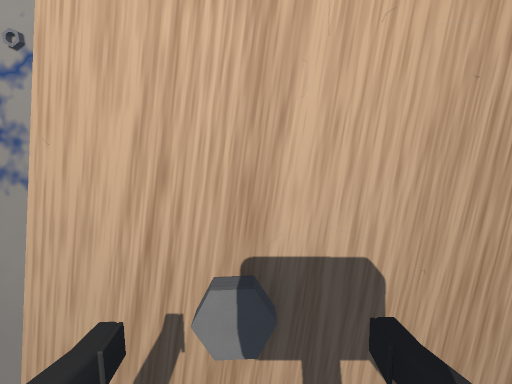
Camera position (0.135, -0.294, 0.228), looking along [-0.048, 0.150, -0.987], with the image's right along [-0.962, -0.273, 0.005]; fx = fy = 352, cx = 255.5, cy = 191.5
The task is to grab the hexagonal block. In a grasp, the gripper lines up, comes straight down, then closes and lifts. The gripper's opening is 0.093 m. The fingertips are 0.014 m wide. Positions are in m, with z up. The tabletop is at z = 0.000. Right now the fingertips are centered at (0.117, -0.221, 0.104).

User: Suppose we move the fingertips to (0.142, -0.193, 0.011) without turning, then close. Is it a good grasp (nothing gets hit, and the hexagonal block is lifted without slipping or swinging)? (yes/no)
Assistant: no
